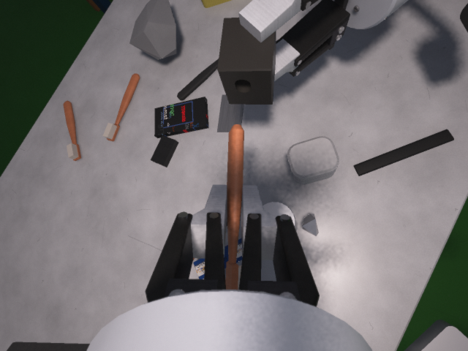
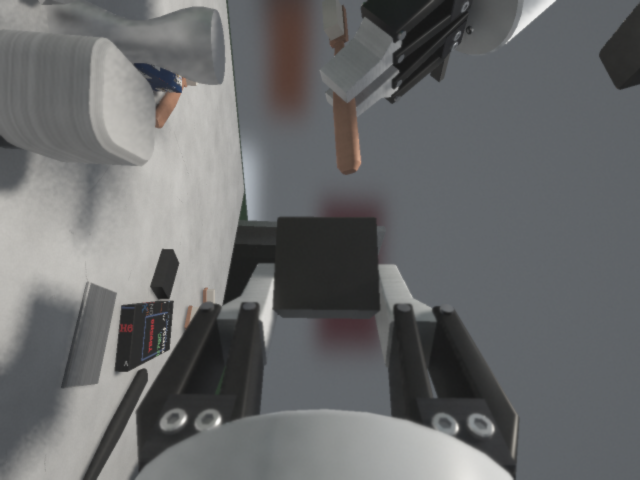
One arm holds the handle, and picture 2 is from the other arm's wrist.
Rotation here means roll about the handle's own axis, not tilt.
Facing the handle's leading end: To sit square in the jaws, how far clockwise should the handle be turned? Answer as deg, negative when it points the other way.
+19.2
